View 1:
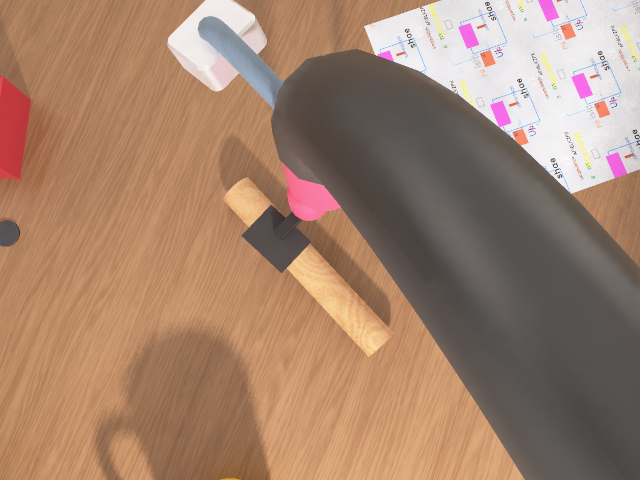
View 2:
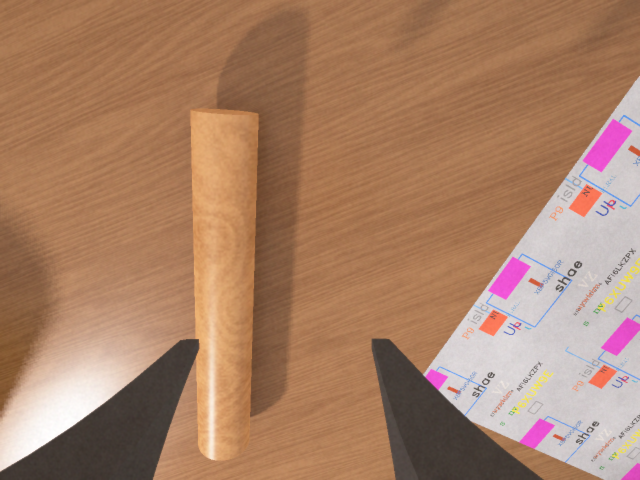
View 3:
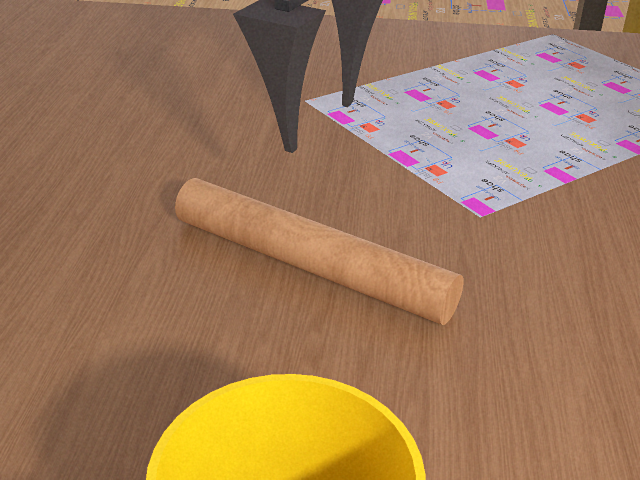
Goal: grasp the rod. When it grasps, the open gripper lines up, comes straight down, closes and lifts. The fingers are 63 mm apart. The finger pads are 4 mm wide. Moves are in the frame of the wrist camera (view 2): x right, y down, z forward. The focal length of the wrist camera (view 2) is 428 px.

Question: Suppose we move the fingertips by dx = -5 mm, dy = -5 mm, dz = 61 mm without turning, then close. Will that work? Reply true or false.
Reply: false
